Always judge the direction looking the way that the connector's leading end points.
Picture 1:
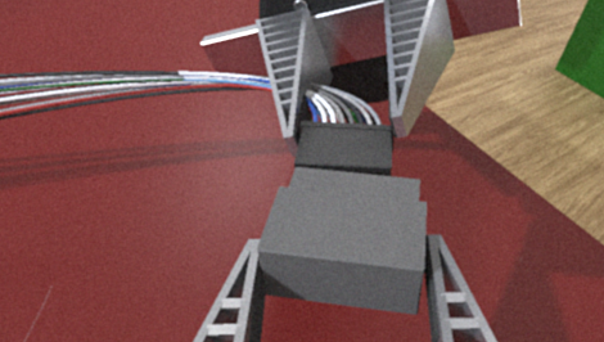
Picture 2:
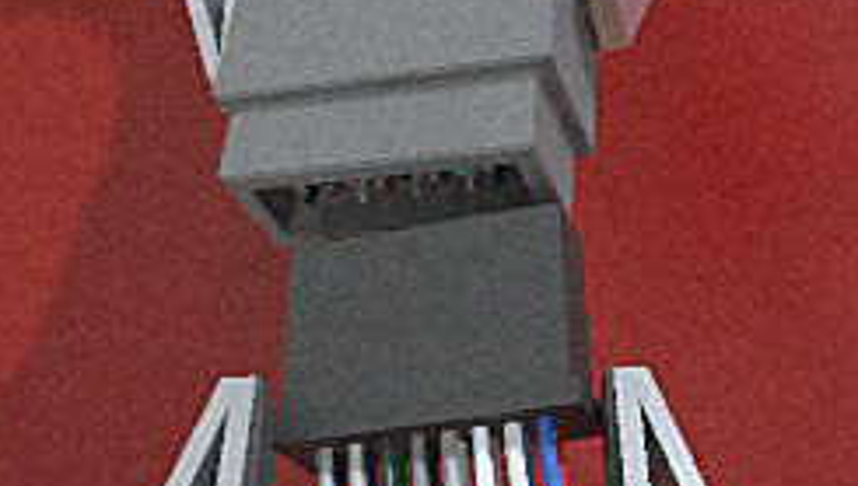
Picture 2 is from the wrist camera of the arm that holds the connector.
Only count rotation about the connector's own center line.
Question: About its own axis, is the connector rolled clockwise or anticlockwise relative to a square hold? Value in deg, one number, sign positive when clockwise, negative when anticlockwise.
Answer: -17

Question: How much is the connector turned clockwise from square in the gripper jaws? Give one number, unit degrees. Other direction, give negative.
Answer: -17
